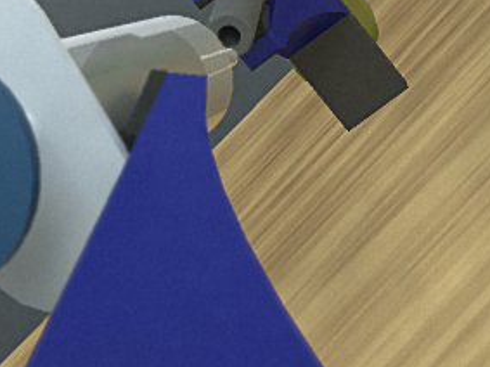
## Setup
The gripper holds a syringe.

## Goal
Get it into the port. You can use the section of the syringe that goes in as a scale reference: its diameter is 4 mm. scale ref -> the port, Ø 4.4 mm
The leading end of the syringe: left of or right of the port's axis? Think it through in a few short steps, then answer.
Tip at [229, 57], port at [228, 36]
Gap along the axis ≈ 8.9 mm
Pushed straight in, it lands at [235, 38]
Its miss has a component of 6.5 px right
Scale that way ≈ 5.46 px/mm
Offset = 6.5 / 5.46 = 1.2 mm
=> right
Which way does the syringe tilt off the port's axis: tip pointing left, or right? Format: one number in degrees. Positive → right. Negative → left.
17
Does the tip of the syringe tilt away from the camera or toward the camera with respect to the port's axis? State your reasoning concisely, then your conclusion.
Tip at [229, 57]
50 mm back along its center line: [96, 108]
If it were straight, that would be at [183, 212]
The difference has a component of 63.0 px toward the camera
At about 6.98 px/mm, that's 63.0 / 6.98 = 9.0 mm
Its rear end leans asin(9.0 / 50) = 10° that way, so its tip points away from the camera
=> away
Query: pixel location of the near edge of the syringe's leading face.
[232, 49]
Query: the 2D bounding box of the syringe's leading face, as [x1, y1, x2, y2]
[220, 48, 238, 66]
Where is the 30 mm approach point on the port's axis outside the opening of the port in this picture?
[205, 109]
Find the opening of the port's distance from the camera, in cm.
19.3 cm
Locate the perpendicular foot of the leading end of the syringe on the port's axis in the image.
[222, 55]
